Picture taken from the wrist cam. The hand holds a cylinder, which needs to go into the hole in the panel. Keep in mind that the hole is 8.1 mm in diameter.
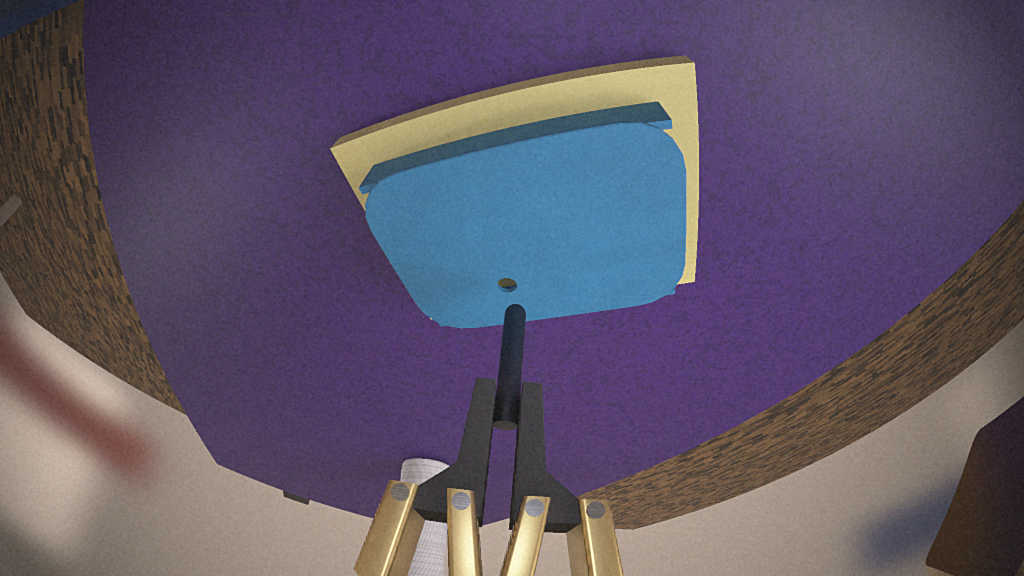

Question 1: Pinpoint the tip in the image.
(516, 306)
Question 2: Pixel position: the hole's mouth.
(507, 285)
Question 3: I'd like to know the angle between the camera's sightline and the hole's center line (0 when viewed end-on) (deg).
46
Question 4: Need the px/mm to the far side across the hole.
1.8
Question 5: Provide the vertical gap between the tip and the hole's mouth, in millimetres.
14
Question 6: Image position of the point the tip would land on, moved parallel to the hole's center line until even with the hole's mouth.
(517, 278)
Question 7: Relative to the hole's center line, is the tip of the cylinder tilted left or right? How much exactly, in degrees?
1 degree right
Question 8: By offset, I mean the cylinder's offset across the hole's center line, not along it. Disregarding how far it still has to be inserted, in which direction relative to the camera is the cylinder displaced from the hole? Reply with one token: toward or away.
toward
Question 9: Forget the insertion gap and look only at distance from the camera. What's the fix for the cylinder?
Move it away from the camera.
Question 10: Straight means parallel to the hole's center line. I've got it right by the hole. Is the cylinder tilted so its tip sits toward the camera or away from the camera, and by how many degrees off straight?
Tip toward the camera, 3°
